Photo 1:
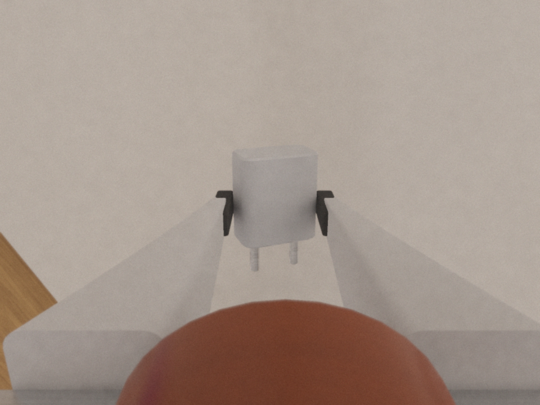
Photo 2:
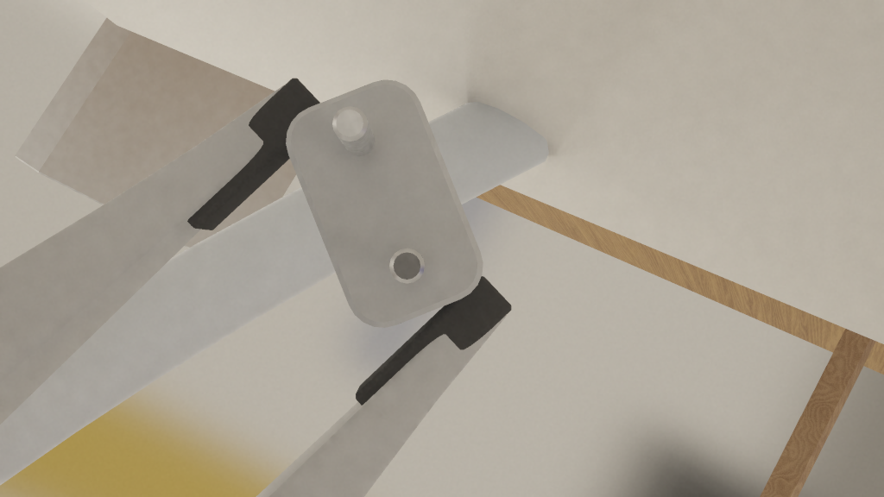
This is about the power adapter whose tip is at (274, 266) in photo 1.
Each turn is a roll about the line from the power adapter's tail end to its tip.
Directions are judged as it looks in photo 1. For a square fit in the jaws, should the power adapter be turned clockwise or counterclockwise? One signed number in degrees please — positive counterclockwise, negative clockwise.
-21

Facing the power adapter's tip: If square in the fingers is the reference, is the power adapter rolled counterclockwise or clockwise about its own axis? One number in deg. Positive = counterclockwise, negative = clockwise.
-21

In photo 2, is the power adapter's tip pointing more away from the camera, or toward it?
Toward
